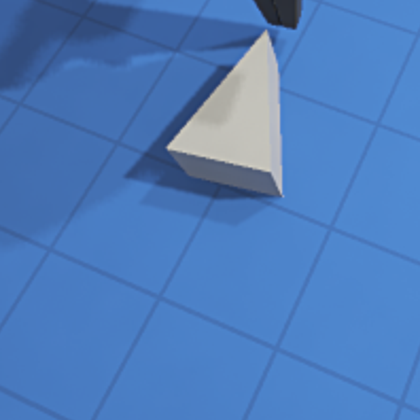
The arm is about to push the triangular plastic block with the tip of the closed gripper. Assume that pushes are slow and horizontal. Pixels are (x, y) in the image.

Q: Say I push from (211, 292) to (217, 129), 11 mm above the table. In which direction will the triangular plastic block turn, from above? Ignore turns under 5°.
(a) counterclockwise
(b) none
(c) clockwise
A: c
